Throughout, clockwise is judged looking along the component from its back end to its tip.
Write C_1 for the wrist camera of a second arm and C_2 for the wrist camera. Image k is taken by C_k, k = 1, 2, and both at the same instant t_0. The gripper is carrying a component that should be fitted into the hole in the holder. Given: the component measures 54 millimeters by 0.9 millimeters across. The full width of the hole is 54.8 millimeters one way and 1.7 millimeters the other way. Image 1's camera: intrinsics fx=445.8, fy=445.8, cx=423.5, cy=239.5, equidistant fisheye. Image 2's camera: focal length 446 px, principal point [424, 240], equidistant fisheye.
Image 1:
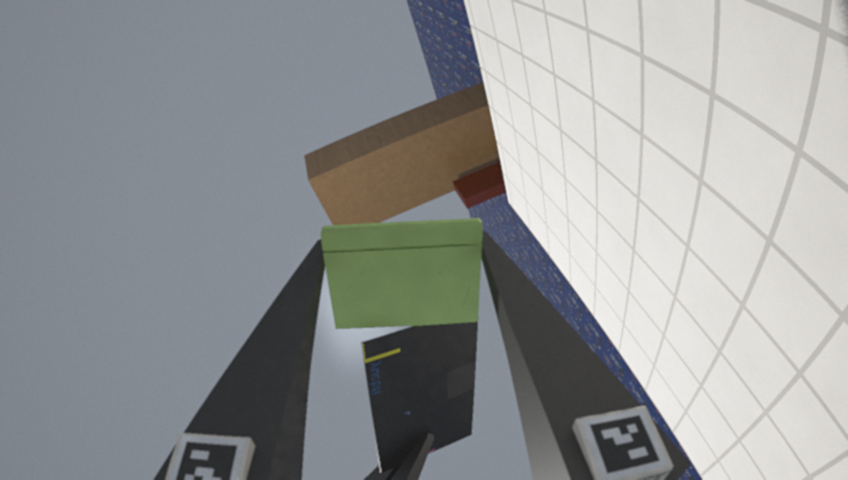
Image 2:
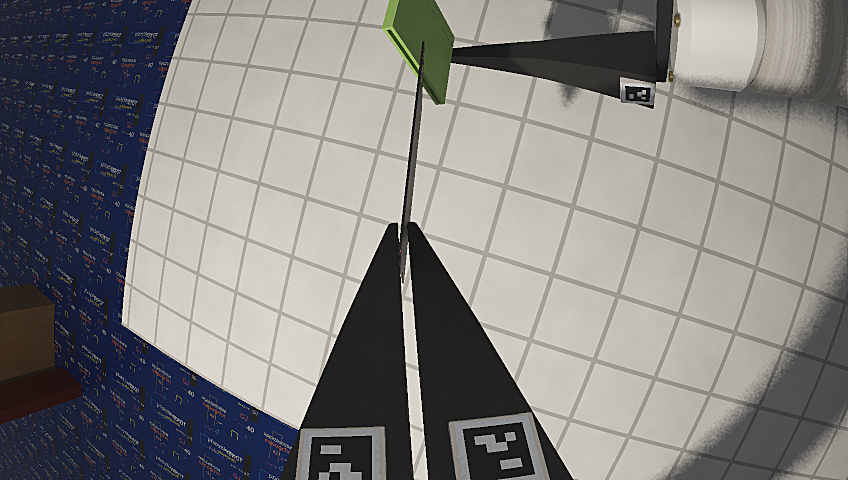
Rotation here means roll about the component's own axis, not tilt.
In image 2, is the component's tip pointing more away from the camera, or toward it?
Away
